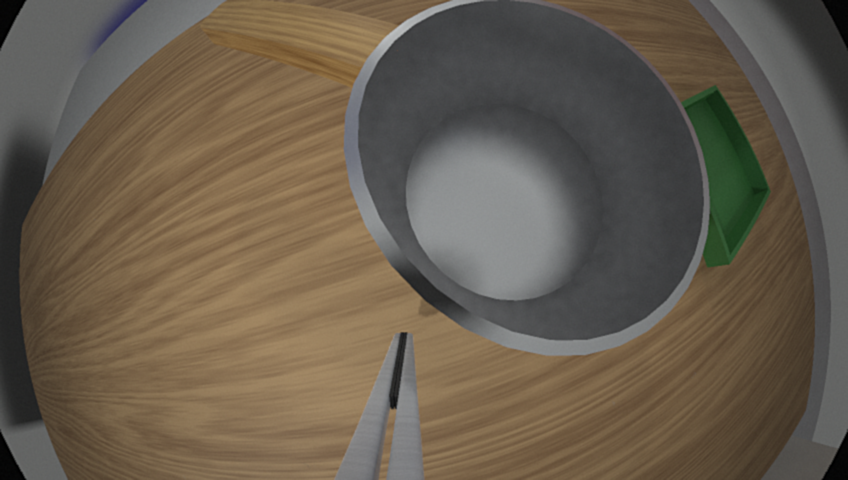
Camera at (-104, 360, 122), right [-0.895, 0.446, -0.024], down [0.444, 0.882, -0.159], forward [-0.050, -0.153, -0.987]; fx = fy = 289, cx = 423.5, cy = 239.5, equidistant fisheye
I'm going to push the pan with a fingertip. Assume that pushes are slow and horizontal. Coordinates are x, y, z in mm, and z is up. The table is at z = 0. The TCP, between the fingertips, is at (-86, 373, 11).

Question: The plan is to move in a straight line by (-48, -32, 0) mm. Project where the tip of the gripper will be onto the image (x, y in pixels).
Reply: (476, 209)

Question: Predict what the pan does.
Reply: It slides along with almost no turn.

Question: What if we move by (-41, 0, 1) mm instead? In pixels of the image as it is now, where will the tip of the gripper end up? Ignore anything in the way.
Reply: (498, 290)

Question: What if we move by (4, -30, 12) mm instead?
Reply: (352, 271)

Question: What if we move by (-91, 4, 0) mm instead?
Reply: (598, 242)
